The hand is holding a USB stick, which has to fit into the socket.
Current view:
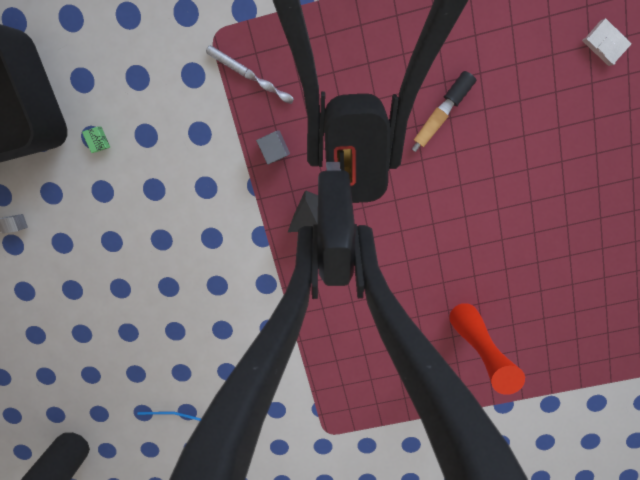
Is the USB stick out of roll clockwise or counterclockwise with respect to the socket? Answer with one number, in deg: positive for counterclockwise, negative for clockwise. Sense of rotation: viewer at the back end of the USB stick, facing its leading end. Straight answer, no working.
-3

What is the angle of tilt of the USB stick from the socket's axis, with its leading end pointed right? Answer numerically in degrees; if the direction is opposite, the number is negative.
0

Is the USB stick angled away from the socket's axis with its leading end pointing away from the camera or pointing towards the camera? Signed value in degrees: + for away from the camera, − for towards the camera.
0

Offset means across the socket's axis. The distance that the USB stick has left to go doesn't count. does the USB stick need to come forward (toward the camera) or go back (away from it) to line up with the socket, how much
forward, 3.7 mm

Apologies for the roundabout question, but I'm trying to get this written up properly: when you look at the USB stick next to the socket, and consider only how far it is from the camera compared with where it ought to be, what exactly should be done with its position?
Move it closer to the camera
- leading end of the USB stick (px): (332, 177)
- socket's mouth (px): (345, 166)
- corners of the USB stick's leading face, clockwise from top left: (326, 161), (339, 161), (339, 192), (326, 193)
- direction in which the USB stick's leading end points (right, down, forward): [0.00, -0.60, 0.80]

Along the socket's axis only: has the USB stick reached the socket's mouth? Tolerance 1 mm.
yes
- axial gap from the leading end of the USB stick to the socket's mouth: 0.2 mm
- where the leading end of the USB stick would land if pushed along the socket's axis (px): (332, 177)
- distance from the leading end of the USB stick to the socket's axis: 5.7 mm
